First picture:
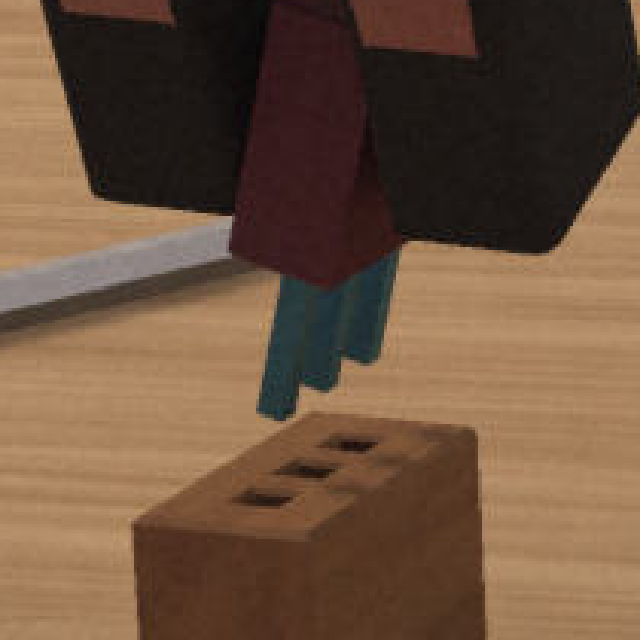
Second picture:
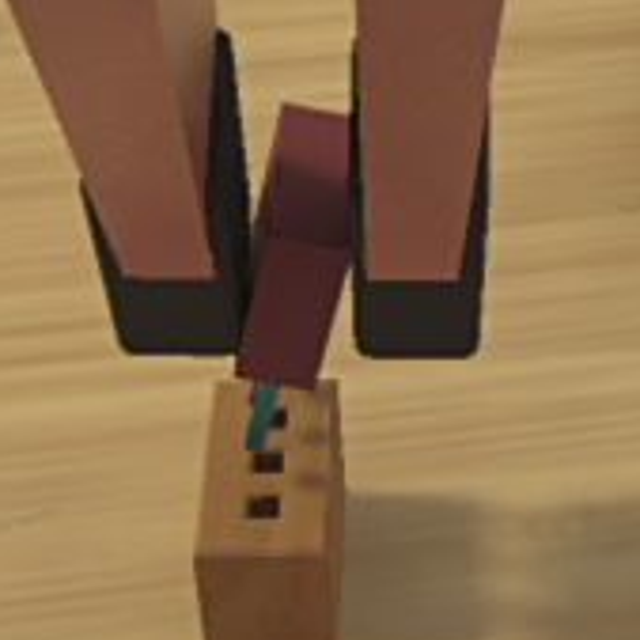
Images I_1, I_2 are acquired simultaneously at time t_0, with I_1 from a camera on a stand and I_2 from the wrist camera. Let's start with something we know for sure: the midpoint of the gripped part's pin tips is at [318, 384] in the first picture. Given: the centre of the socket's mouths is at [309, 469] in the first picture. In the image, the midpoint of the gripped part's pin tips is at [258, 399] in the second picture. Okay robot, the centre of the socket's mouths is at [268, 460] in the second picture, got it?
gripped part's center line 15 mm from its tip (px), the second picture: [295, 255]
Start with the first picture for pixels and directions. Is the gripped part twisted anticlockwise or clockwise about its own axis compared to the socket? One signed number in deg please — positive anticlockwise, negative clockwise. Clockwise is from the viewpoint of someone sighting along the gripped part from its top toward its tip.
0
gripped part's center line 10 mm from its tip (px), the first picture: [352, 212]
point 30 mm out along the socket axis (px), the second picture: [235, 145]
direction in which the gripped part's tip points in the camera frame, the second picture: [-0.24, 0.76, 0.61]
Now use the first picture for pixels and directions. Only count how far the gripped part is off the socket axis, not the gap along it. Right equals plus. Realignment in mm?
-0.8 mm
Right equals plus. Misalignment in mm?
0.8 mm
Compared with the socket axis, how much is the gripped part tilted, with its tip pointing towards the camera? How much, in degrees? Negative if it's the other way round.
-8
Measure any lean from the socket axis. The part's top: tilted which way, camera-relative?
Toward the camera.
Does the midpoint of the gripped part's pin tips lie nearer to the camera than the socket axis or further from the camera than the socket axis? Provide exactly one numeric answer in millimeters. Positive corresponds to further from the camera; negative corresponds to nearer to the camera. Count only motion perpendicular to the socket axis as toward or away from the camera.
3.0
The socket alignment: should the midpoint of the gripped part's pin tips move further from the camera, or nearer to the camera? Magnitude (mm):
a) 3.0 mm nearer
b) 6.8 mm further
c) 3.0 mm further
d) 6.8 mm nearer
a
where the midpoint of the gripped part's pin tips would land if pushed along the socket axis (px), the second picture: [261, 434]
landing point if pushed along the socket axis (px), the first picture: [322, 452]
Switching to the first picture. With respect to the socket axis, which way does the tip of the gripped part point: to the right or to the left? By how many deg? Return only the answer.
13° left
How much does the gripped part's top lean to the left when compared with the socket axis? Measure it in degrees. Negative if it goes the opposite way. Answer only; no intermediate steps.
-13
